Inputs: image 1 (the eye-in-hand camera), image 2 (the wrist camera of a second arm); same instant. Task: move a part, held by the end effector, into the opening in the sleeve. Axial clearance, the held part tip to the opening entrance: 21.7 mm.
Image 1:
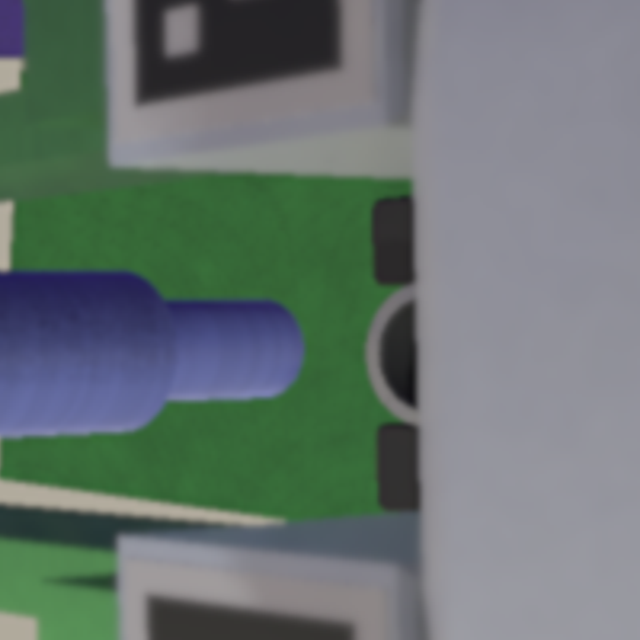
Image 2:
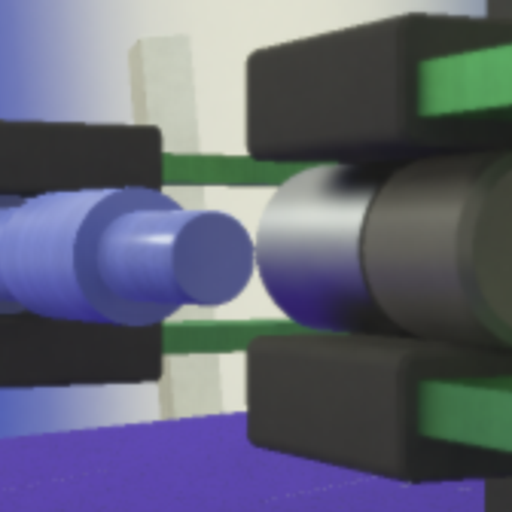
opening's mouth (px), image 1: (426, 354)

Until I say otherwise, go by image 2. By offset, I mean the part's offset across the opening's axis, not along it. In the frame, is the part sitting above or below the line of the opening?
Below
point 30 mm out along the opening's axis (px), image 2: (210, 248)

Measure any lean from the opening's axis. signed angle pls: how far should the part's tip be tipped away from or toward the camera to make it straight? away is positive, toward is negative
-3°

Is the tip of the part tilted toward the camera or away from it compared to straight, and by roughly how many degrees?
Away from the camera, 3°
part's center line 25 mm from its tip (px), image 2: (121, 256)
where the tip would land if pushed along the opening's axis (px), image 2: (302, 259)
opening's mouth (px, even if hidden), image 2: (330, 248)
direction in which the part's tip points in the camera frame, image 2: [0.52, 0.01, -0.86]
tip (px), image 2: (214, 258)
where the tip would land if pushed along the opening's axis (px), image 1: (403, 345)
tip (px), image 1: (267, 347)
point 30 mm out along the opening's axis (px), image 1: (234, 358)

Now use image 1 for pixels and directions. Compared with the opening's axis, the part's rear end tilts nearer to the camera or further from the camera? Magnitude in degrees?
3° further

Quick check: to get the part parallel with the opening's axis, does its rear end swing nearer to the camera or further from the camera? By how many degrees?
3° nearer
